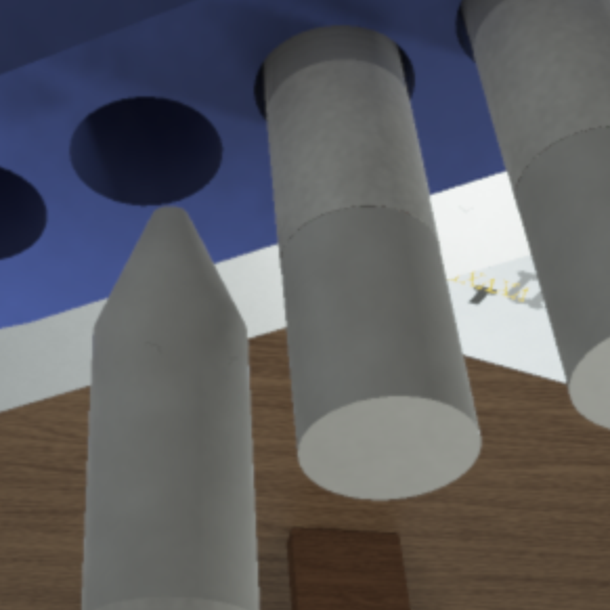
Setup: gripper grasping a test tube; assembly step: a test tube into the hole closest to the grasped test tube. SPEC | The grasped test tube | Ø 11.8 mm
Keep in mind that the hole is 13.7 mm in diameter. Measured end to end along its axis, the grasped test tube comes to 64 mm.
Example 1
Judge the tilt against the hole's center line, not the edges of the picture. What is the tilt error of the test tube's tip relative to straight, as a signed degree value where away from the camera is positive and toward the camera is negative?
-10°
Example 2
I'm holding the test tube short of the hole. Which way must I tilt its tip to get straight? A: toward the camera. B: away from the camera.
B
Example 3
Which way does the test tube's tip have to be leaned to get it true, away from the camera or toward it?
Away
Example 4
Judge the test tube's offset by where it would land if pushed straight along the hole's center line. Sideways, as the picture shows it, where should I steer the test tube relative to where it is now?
Further left
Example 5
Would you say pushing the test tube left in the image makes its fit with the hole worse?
No
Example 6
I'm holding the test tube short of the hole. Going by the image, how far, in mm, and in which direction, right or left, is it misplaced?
2.0 mm, right
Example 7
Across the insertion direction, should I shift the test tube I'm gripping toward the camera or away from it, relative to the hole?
I should shift it away from the camera.
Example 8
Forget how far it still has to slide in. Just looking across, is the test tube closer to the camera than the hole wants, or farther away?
closer
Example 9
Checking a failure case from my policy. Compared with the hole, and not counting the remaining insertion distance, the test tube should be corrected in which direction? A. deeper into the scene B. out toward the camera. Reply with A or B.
A
